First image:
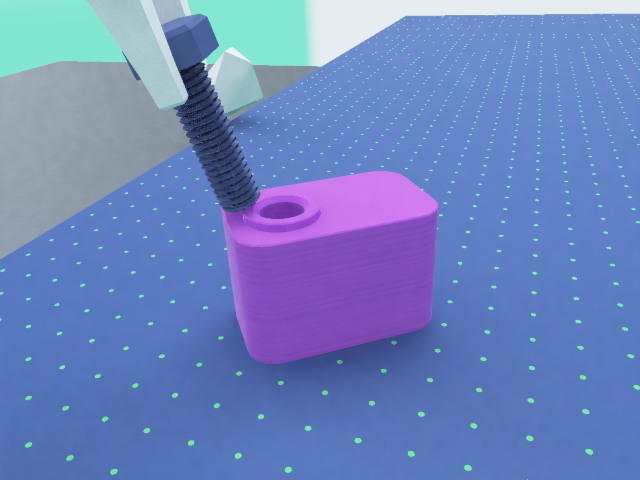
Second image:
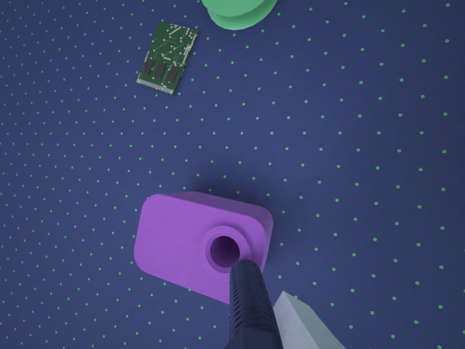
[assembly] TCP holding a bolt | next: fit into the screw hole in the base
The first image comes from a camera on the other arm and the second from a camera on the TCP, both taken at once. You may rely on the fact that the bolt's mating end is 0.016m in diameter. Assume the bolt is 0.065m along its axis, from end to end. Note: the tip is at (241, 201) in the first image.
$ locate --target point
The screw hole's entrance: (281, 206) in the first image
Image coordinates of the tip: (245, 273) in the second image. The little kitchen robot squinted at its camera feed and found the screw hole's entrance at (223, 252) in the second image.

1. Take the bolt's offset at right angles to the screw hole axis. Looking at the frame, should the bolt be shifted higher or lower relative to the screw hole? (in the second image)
Higher
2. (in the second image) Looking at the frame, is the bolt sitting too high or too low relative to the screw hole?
Too low
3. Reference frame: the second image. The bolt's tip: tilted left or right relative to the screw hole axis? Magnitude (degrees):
Left, 16°
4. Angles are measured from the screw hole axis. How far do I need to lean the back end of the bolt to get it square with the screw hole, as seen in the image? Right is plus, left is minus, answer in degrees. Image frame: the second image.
-16°
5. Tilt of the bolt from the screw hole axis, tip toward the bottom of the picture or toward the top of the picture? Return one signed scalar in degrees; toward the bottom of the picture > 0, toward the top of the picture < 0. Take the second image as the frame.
-3
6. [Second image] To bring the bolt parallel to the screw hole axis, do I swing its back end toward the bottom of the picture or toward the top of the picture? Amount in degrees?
Up, 3°
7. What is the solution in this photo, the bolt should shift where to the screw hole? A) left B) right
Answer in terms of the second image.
A
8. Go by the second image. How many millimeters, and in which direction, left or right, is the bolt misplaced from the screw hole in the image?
12 mm, right
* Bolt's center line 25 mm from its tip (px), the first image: (214, 141)
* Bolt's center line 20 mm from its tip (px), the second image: (249, 298)
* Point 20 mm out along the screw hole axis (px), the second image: (209, 267)
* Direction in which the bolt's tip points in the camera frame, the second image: [0.00, 0.00, 1.00]
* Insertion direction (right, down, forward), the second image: [0.27, 0.06, 0.96]
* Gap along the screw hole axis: 2 mm
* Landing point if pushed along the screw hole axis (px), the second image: (246, 272)
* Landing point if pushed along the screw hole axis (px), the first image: (242, 206)
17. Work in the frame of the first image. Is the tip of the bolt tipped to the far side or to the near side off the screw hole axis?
Far side
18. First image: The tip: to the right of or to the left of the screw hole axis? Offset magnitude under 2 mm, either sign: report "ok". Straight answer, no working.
Left
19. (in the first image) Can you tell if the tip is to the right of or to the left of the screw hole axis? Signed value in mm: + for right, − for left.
-14
